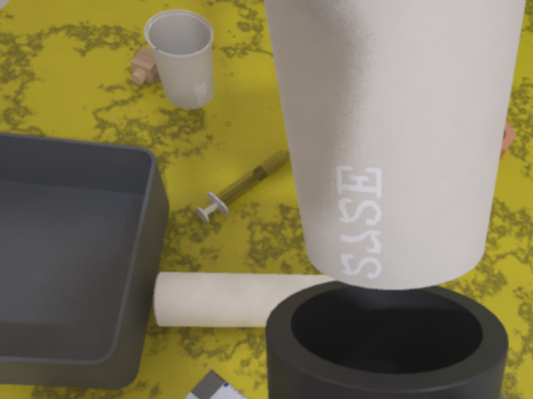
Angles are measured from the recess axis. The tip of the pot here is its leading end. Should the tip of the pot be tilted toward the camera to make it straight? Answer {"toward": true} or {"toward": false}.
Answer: {"toward": true}
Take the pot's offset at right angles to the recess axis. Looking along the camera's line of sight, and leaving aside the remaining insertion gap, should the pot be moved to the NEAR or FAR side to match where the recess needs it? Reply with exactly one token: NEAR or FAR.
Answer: NEAR
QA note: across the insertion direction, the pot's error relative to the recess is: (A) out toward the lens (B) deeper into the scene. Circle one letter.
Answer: B
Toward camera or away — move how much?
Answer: 10.3 mm toward the camera.
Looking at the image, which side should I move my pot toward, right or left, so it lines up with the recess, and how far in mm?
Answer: Left, 0.6 mm
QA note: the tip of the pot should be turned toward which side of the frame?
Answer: Left
